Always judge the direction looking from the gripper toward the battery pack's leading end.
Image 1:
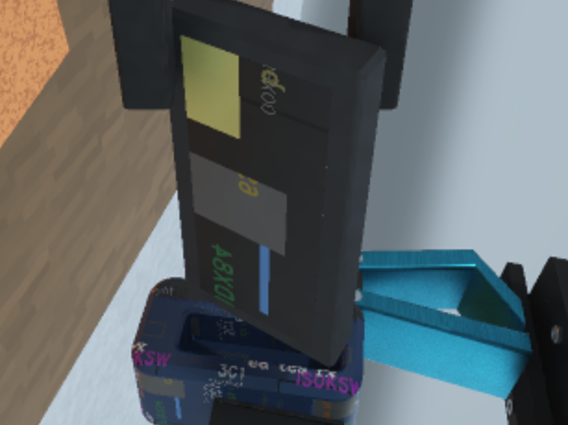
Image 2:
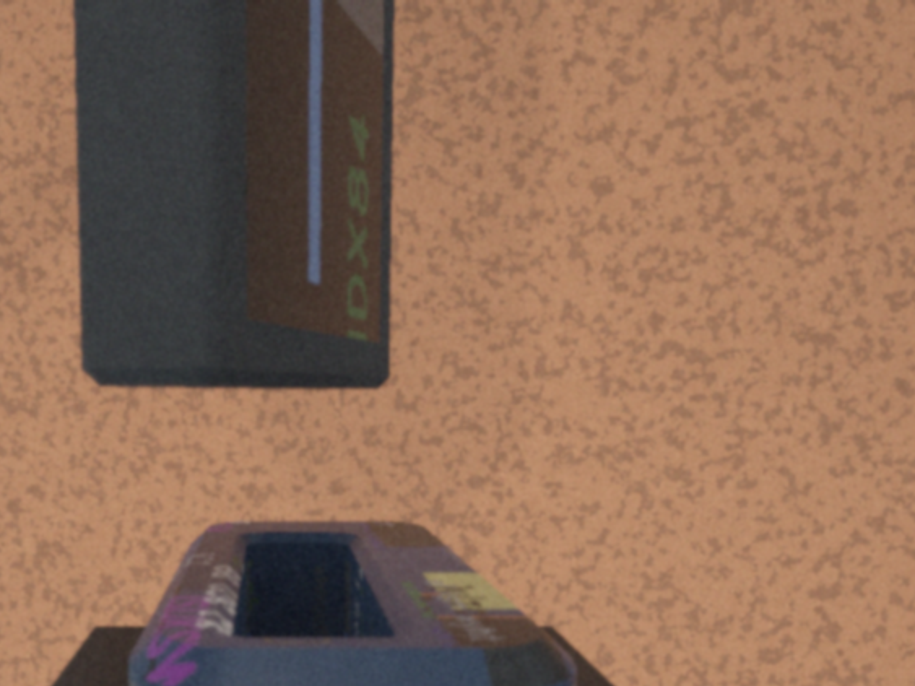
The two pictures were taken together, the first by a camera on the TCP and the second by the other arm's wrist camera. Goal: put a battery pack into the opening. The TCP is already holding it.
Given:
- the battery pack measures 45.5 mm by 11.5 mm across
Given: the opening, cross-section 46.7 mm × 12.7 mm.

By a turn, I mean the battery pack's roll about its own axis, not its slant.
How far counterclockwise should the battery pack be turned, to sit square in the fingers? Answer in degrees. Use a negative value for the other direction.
+32
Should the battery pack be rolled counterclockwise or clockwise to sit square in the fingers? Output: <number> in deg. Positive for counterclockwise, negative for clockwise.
+32
